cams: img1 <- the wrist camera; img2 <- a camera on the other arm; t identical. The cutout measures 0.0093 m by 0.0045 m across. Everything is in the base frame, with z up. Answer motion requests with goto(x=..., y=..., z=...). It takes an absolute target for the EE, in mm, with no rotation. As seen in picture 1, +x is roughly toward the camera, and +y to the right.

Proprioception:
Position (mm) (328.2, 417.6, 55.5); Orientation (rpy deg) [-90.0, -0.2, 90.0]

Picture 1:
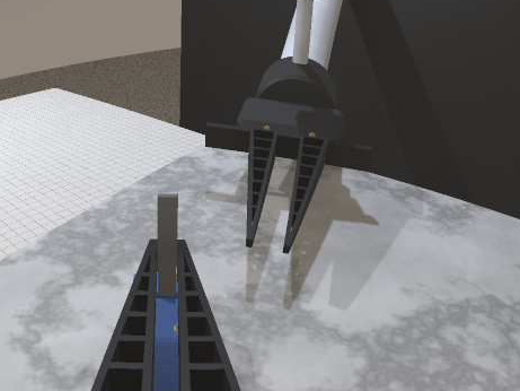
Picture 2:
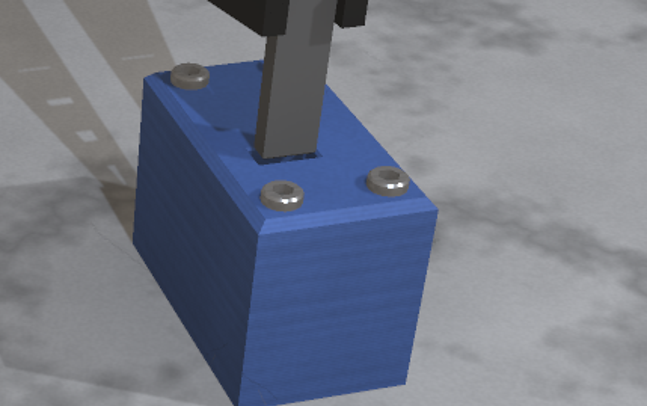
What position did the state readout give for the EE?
(328.2, 417.6, 55.5)

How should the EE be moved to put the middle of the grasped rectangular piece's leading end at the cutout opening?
goto(x=328.4, y=417.6, z=55.3)
